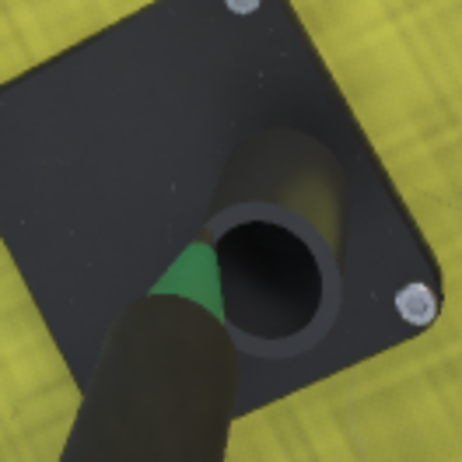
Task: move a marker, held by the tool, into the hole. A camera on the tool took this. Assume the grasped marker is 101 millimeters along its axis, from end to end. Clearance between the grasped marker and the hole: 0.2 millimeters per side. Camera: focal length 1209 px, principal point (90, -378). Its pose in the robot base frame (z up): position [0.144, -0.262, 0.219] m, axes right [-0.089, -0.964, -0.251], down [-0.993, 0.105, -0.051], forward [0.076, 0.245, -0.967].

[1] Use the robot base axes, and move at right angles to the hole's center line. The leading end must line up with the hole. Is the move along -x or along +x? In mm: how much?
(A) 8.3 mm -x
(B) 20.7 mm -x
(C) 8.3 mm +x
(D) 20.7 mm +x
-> A

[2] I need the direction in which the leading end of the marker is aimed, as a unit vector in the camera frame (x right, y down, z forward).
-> [0.23, 0.01, 0.97]

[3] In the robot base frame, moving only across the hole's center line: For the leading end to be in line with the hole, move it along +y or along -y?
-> -y

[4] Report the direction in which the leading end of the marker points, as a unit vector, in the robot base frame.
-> [0.04, 0.02, -1.00]

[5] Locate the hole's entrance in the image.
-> (264, 279)

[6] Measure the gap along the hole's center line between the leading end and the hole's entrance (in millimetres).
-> 4.1

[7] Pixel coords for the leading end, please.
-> (207, 232)

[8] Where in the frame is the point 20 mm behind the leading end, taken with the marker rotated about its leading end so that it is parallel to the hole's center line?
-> (183, 300)

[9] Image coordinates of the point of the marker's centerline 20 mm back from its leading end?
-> (186, 307)

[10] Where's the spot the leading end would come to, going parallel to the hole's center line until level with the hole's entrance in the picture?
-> (211, 220)

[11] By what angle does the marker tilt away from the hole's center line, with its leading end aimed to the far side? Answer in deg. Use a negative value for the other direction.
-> -2

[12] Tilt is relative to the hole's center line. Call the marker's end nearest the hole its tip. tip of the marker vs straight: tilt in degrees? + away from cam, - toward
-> -2°

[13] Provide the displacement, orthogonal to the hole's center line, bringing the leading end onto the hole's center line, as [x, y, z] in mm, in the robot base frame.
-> [-8.3, -6.9, 0.0]

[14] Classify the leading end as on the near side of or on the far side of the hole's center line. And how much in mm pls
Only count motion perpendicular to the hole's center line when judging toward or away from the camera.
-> 5.1 mm to the near side

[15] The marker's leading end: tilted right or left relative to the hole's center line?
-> Left

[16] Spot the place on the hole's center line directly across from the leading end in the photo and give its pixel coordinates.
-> (261, 293)

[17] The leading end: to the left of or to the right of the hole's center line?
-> Left

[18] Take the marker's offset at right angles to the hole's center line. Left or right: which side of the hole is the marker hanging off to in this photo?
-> left

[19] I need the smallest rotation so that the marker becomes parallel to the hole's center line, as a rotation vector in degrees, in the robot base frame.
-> [-1, 2, 0]

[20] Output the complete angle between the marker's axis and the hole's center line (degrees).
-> 3
